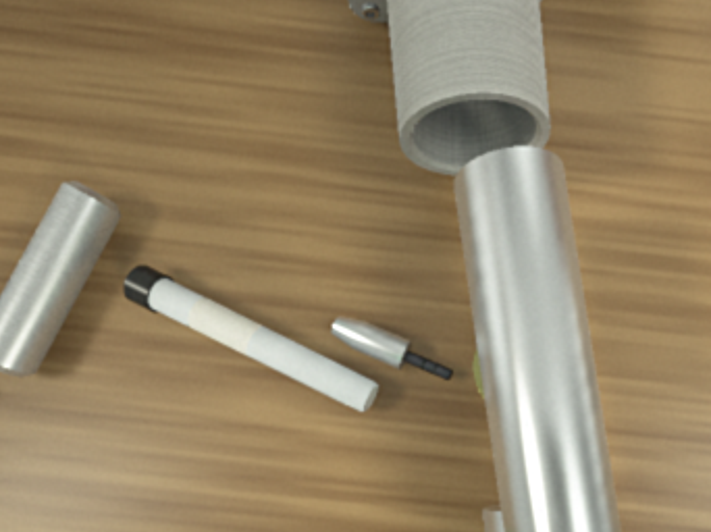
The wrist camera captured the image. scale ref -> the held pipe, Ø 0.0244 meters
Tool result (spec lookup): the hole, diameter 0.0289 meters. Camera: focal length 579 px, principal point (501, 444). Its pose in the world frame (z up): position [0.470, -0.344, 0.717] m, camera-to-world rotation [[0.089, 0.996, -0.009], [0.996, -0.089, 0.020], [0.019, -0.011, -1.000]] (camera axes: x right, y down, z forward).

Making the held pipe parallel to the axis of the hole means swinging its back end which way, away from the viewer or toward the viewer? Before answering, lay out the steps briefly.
If it were straight, the held pipe would be seen about 65° from end-on
It's seen about 62° from end-on
Its back end leans 65 - 62 = 3° toward the viewer, so its tip points away from the viewer
Answer: away

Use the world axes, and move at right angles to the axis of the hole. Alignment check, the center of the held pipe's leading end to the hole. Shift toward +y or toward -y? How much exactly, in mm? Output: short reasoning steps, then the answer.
Move to the right ≈ -6.7 mm, along [0.00, 1.00, 0.05]
Move away from the viewer ≈ 8.3 mm, along [0.00, 0.05, -1.00]
y: -6.7 × 1.0 + 8.3 × 0.05 = -6.3 mm
Answer: -y, 6.3 mm

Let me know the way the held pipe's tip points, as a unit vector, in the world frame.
[-1.00, -0.06, -0.05]

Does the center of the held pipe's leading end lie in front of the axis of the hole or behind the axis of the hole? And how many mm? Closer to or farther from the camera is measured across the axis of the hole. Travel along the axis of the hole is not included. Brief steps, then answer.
Tip at (508, 179), hole at (475, 139)
Gap along the axis ≈ 14.0 mm
Pushed straight in, it lands at (503, 116)
Its miss has a component of 20.3 px toward the viewer
Scale that way ≈ 2.45 px/mm
Offset = 20.3 / 2.45 = 8.3 mm
Answer: in front, 8.3 mm

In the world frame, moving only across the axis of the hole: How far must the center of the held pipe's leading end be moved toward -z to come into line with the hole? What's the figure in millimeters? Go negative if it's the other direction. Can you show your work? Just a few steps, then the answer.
Move to the right ≈ -6.7 mm, along [0.00, 1.00, 0.05]
Move away from the viewer ≈ 8.3 mm, along [0.00, 0.05, -1.00]
z: -6.7 × 0.05 + 8.3 × -1.0 = -8.6 mm
Answer: +8.6

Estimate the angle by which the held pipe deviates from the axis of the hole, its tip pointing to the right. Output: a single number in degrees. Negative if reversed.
-3

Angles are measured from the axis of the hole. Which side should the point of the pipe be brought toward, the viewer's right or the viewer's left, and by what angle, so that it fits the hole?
The viewer's right, 3°

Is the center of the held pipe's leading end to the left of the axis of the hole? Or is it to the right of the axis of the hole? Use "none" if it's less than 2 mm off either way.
right

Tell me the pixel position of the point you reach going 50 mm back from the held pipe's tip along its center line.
(542, 403)

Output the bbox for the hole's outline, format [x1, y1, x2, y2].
[413, 102, 536, 169]

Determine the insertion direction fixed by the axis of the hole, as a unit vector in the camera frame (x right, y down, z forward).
[-0.09, -1.00, 0.01]

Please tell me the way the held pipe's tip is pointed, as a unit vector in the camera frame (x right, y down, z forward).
[-0.15, -0.99, 0.06]

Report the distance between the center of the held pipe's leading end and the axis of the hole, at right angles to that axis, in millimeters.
10.7 mm
